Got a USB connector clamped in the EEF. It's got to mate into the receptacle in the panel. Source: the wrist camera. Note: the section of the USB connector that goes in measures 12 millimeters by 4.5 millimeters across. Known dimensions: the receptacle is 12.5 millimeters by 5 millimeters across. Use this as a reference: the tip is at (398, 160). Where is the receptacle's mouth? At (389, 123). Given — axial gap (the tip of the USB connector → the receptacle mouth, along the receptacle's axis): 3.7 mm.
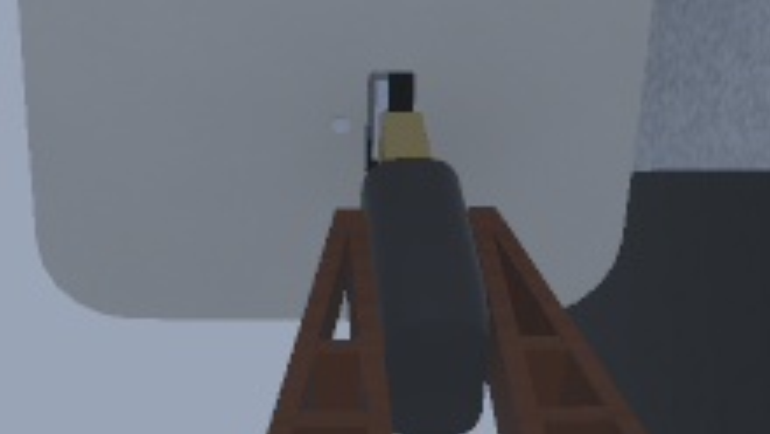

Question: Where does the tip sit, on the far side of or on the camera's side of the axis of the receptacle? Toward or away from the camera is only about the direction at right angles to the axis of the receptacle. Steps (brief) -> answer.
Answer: Tip at (398, 160), receptacle at (389, 123)
Gap along the axis ≈ 3.7 mm
Pushed straight in, it lands at (395, 143)
Its miss has a component of 20.5 px away from the camera
Scale that way ≈ 8.02 px/mm
Offset = 20.5 / 8.02 = 2.6 mm
Answer: Far side
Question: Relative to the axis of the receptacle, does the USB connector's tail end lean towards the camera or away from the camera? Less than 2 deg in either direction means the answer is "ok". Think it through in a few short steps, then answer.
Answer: Tip at (398, 160)
30 mm back along its center line: (425, 322)
If it were straight, that would be at (425, 322)
The difference has a component of 0.2 px towards the camera
At about 8.89 px/mm, that's 0.2 / 8.89 = 0.0 mm
Its tail end leans asin(0.0 / 30) = 0° that way
Answer: ok
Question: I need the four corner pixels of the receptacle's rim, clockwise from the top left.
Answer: (368, 72), (415, 72), (409, 173), (364, 173)
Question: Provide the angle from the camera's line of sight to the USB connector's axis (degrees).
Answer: 30 deg
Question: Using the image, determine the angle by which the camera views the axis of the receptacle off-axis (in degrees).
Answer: 28 deg
